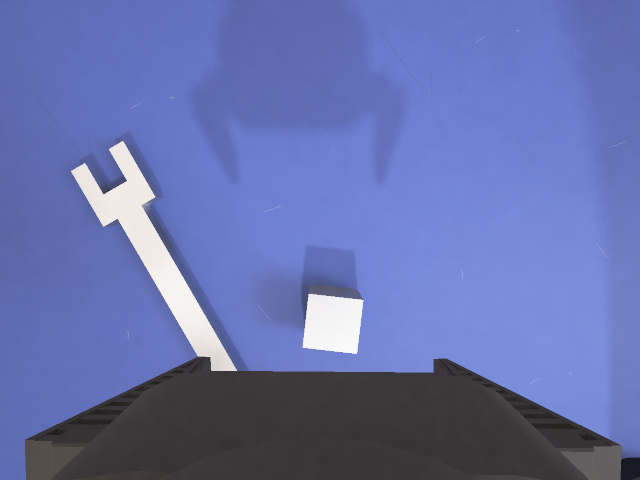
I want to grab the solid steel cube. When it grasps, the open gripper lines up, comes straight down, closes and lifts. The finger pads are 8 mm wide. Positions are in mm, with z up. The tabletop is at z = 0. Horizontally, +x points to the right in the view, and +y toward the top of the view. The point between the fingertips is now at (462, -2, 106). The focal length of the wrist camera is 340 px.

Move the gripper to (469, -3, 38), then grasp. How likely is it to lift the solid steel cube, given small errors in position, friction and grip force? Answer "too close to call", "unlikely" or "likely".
unlikely

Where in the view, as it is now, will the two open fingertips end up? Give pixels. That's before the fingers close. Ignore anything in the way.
(259, 321) and (408, 322)

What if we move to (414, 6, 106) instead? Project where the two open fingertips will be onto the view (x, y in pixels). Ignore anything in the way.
(93, 346) and (314, 348)

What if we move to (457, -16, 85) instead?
(217, 378) and (408, 379)

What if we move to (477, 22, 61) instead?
(267, 287) and (435, 288)
